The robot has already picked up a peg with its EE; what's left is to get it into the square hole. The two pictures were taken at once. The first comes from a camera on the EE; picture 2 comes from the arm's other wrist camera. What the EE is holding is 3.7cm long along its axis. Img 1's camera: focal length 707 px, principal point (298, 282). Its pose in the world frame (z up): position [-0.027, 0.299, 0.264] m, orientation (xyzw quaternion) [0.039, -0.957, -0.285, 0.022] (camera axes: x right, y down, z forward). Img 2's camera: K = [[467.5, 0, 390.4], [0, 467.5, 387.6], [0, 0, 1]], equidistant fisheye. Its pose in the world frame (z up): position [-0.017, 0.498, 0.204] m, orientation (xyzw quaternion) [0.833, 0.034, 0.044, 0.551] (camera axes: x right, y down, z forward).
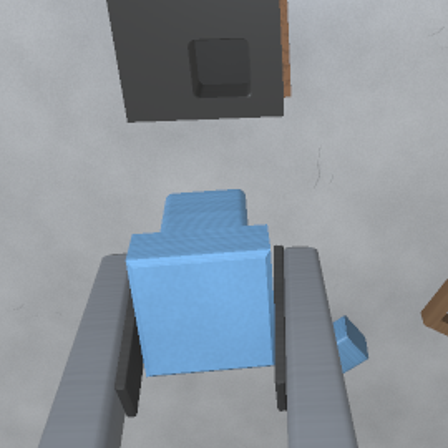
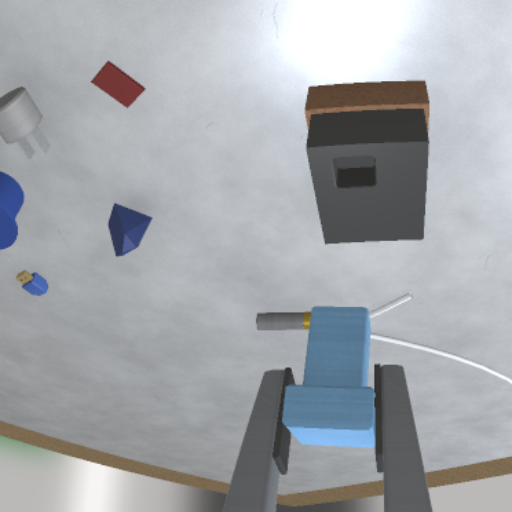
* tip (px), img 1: (208, 227)
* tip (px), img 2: (342, 319)
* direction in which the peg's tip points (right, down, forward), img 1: [-0.10, -0.49, 0.87]
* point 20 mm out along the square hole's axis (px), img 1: (215, 90)
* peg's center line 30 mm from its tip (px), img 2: (334, 413)
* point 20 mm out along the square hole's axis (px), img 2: (354, 204)
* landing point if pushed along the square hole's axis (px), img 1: (231, 102)
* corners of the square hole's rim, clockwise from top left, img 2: (331, 158), (374, 155), (376, 186), (336, 188)
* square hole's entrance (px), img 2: (354, 172)
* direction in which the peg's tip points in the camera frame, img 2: [0.04, -0.94, 0.33]
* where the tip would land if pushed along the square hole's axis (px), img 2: (347, 154)
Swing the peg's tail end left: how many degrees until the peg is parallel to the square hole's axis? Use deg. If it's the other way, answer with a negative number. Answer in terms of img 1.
3
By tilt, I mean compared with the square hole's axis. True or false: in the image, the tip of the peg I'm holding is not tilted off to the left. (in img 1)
False
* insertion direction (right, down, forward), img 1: [-0.02, -0.55, 0.84]
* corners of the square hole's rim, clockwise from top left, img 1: (188, 41), (247, 39), (251, 96), (195, 98)
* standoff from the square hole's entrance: 0.081 m
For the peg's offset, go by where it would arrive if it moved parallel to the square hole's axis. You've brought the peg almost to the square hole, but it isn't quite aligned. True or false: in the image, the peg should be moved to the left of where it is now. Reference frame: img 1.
True
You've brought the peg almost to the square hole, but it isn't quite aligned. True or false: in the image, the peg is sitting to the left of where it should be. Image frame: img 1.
False
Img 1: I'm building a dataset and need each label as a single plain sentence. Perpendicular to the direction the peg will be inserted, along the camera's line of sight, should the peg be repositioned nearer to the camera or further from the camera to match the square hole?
It should be repositioned nearer to the camera.
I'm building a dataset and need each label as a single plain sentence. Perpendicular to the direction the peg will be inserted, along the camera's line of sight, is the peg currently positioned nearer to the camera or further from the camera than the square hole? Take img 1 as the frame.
It is positioned further from the camera.
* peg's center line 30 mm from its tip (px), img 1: (206, 297)
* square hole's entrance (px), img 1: (220, 69)
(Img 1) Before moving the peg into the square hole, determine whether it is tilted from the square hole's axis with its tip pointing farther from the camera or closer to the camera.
farther
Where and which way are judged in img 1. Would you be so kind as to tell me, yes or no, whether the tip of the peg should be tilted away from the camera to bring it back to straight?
No
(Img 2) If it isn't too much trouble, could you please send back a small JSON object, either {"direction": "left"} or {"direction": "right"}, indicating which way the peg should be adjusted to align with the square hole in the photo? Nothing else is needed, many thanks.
{"direction": "right"}
